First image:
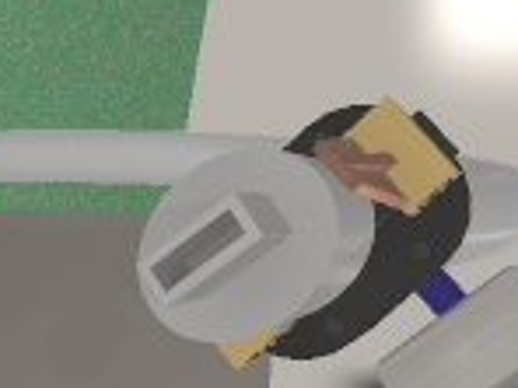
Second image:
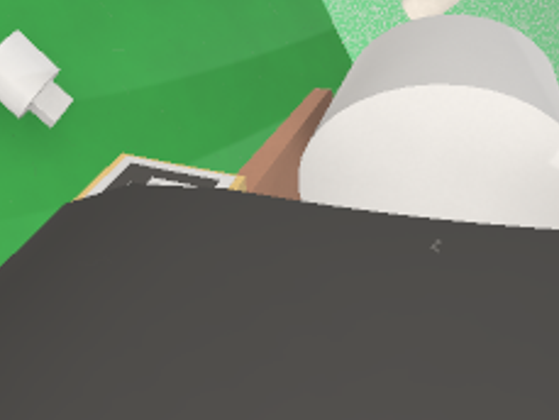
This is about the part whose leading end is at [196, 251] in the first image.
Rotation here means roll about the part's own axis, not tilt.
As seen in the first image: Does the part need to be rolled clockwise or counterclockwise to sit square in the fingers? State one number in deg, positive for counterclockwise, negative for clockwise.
+8
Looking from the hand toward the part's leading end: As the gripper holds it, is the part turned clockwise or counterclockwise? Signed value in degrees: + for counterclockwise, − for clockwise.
+8
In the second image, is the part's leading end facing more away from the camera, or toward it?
Away
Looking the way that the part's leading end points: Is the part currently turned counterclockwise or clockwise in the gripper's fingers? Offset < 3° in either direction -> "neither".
Counterclockwise
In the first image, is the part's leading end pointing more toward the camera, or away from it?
Toward
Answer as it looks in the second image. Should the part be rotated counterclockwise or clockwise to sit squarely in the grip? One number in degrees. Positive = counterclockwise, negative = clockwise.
-8
